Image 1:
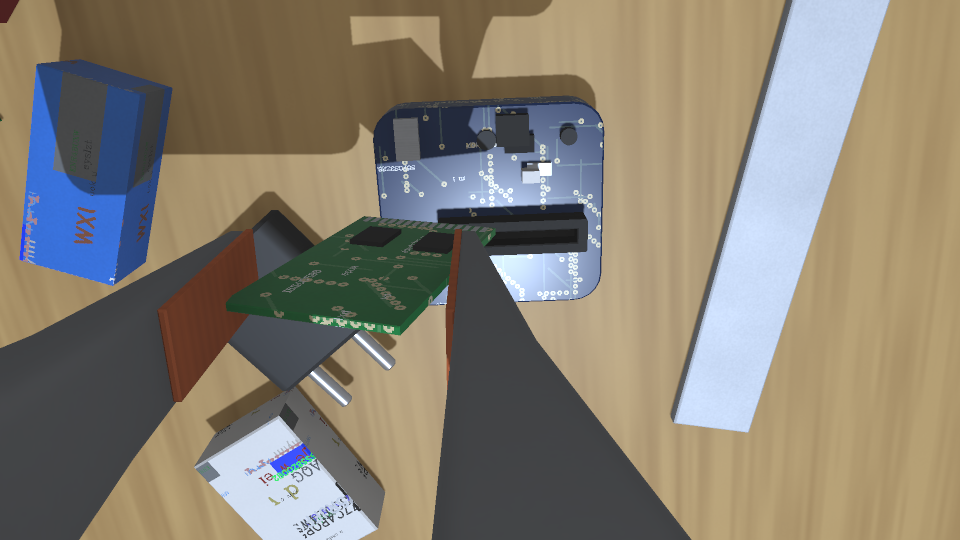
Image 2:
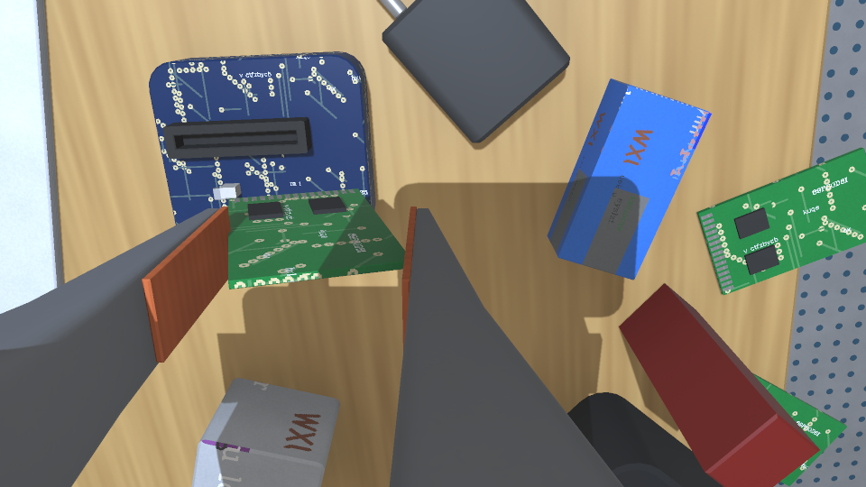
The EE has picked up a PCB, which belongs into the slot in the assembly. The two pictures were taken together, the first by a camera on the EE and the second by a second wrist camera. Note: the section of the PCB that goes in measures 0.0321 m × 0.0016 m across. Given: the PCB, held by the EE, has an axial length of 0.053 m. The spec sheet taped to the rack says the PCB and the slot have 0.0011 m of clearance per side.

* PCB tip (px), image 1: (428, 224)
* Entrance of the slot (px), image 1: (512, 238)
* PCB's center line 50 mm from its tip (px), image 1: (317, 310)
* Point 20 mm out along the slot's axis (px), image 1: (516, 264)
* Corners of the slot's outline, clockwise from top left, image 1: (447, 234), (577, 229), (577, 242), (448, 247)
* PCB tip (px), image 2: (295, 196)
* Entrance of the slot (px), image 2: (235, 140)
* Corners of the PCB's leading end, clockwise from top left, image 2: (228, 198), (357, 188), (358, 194), (229, 204)
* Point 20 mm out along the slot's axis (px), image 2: (211, 155)
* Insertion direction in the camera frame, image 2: [0.00, -0.35, 0.94]
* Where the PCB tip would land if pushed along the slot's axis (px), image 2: (311, 175)
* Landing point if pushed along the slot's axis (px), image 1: (434, 201)
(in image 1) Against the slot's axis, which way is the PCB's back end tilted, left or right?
Left
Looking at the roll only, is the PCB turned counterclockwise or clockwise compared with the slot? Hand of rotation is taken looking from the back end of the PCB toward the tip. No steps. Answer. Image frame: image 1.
Clockwise
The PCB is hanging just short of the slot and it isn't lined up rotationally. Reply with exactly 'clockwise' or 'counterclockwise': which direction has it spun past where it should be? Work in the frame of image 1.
clockwise
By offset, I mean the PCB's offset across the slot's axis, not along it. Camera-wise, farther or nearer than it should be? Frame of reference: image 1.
Nearer
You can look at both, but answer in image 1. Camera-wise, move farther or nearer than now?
Farther
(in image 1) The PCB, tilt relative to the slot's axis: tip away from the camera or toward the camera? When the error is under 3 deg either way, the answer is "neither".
neither
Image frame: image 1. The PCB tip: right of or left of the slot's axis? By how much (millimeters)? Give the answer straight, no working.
Left, 20.7 mm
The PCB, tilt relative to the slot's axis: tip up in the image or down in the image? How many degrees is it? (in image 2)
0 deg
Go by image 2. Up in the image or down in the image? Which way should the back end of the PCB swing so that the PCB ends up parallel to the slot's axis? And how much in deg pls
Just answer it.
0 deg
